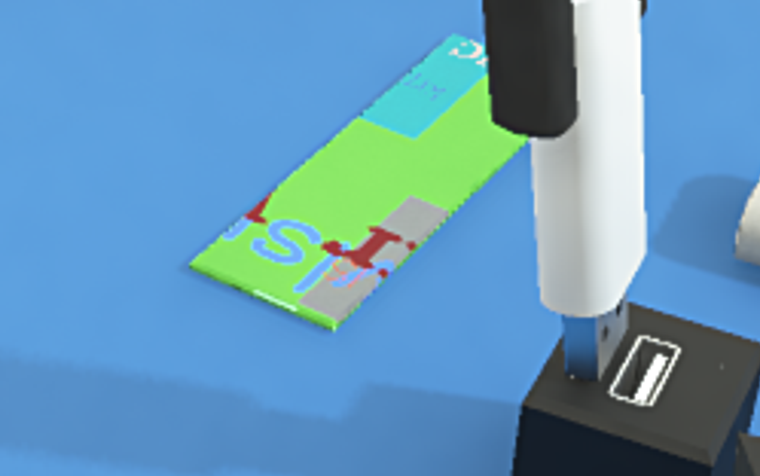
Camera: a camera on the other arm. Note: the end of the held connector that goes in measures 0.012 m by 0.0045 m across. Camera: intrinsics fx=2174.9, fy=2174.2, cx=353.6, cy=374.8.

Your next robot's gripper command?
Tilt the held connector's tail end 9.4 deg to the right, pivoting on its tip. Move the held connector 6.5 mm to the right and 1.3 mm toward the viewer. Then push it straight in.
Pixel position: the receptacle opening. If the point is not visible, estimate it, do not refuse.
[645, 371]
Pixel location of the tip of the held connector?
[596, 352]
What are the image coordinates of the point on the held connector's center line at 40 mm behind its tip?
[585, 83]
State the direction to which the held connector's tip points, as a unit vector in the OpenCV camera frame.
[0.10, 0.78, 0.61]
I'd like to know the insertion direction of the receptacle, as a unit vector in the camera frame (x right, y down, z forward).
[-0.05, 0.76, 0.65]
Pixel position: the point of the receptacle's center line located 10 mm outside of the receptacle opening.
[656, 310]
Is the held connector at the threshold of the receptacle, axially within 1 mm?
yes
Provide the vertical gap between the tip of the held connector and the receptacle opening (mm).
0.6 mm
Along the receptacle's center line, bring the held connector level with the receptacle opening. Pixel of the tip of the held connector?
[596, 356]
